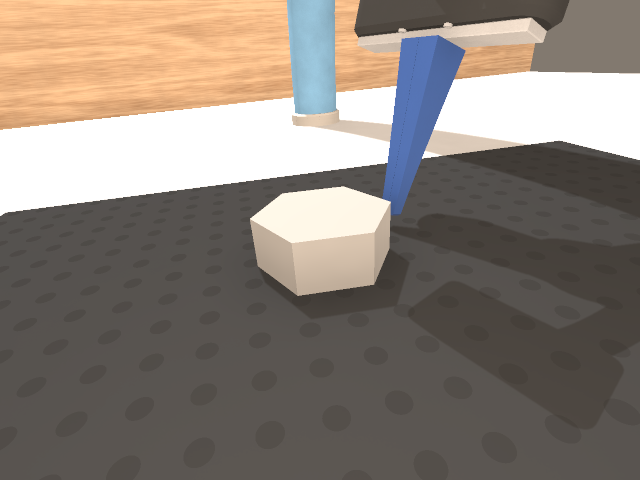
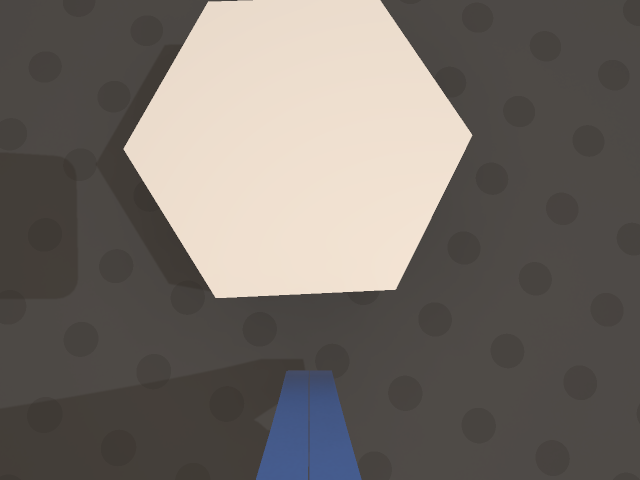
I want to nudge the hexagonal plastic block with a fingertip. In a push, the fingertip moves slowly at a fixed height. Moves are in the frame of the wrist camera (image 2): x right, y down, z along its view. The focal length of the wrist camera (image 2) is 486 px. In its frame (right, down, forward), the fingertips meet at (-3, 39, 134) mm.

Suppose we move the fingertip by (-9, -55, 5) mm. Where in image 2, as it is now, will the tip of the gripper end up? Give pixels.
(279, 184)

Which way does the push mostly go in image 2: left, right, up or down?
up

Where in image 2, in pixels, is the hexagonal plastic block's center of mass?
(300, 159)

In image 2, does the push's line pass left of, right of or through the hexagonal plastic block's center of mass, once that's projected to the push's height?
Left of it

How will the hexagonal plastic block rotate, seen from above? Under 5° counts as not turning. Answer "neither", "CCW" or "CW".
CW
